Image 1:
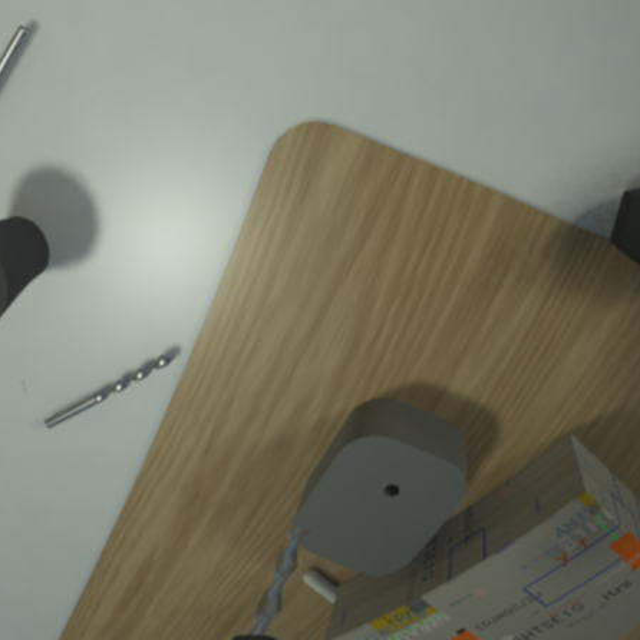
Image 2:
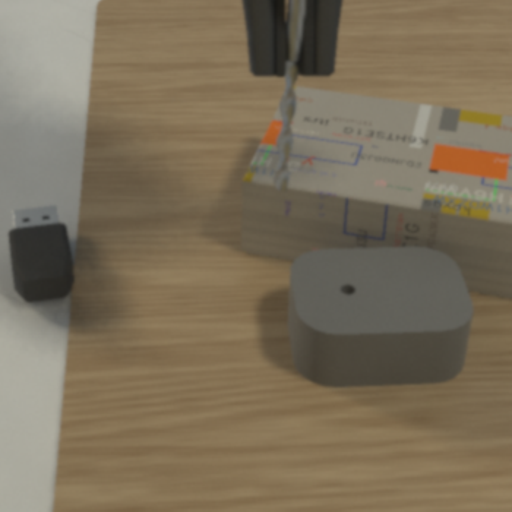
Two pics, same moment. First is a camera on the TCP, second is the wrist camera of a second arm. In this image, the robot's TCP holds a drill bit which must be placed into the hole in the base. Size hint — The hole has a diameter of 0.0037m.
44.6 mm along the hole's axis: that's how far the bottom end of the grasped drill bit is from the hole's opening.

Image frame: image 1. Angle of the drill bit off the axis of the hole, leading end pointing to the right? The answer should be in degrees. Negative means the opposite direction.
1

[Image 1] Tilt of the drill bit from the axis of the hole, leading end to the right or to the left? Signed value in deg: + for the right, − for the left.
1

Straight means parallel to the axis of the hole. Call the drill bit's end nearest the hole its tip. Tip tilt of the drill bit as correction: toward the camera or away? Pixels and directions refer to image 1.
As correction, the tip should be tilted 2° away from the camera.

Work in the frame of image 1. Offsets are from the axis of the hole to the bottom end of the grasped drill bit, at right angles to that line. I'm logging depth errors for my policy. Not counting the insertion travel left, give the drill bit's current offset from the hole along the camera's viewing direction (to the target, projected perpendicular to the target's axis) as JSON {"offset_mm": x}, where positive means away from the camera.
{"offset_mm": -26}

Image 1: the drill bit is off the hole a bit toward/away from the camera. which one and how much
toward, 26 mm
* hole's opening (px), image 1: (391, 490)
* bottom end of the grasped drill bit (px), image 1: (298, 530)
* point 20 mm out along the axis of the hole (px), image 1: (381, 550)
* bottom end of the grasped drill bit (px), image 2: (280, 187)
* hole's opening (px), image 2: (348, 289)
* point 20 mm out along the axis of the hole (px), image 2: (353, 220)
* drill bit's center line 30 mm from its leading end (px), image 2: (292, 50)
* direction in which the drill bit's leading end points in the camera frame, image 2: [-0.06, 0.85, 0.53]
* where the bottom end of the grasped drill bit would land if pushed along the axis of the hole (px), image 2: (273, 357)
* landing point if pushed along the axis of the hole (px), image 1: (343, 388)

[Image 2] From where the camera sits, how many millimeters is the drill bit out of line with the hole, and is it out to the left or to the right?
16 mm, to the left

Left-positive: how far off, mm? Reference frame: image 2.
16 mm
